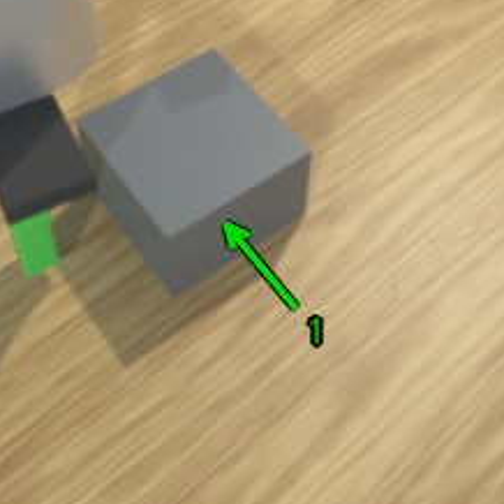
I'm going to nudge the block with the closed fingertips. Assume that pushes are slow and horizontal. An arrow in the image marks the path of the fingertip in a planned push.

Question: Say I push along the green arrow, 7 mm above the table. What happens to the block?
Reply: It slides along with almost no turn.
